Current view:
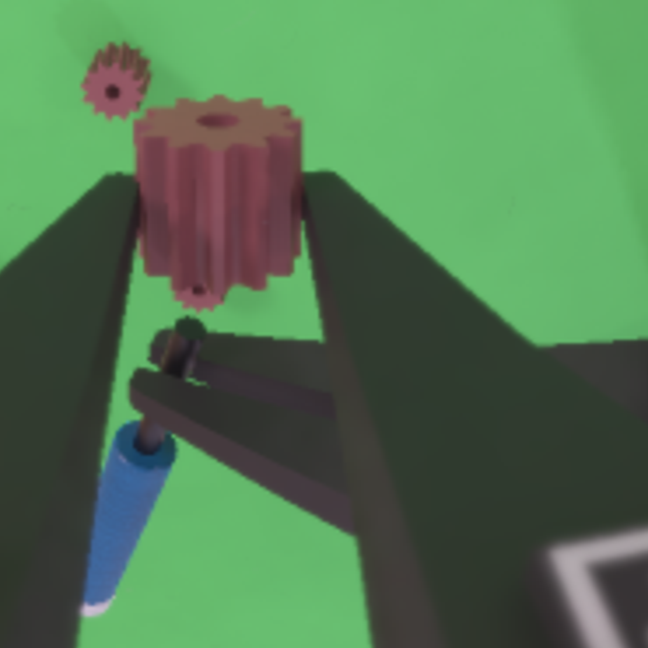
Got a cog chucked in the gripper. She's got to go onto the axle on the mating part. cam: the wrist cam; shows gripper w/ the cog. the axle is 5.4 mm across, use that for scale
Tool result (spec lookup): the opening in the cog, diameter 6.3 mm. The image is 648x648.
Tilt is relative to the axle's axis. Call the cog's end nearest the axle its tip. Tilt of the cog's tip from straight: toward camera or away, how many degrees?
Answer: Toward, 12°

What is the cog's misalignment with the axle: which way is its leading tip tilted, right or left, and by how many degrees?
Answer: Right, 18 degrees

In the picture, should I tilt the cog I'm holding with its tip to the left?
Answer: Yes

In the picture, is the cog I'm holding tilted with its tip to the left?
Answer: No
